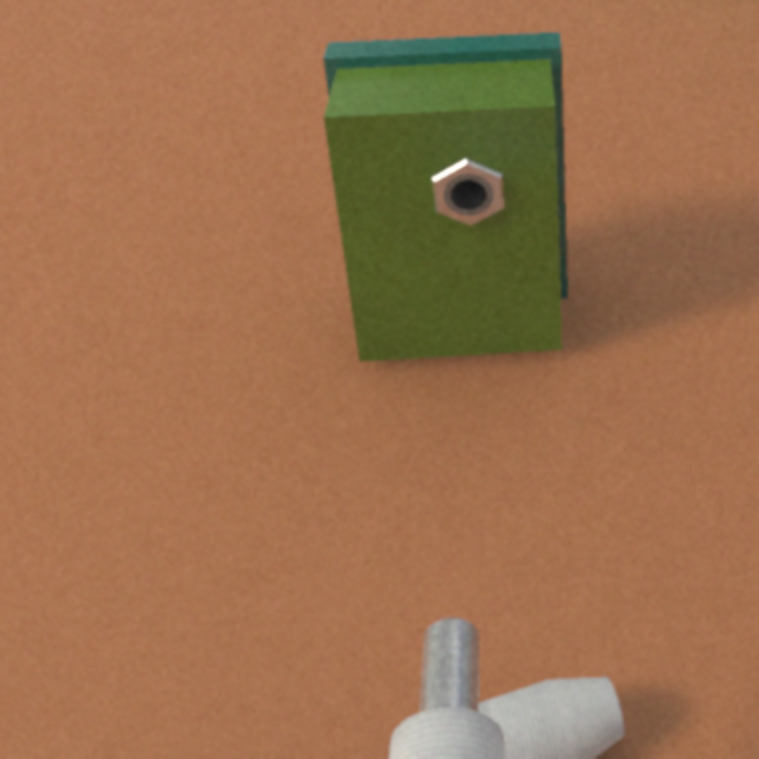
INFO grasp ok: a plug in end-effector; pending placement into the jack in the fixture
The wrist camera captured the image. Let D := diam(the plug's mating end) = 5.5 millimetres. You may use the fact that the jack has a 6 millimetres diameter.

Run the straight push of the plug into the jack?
Yes. It's lined up and straight, so push it straight in.

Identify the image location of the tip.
(452,629)

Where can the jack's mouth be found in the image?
(468,194)

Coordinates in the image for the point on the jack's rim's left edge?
(450,194)

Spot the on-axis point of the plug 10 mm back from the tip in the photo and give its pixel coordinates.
(448,731)

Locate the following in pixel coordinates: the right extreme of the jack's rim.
(487,195)

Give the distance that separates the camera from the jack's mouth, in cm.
17.5 cm

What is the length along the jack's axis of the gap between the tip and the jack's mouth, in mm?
76.9 mm

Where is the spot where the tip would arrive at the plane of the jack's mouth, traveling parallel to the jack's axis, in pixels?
(467,194)

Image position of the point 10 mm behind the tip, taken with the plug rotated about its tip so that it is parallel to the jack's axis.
(448,731)

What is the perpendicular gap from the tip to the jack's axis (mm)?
0.2 mm
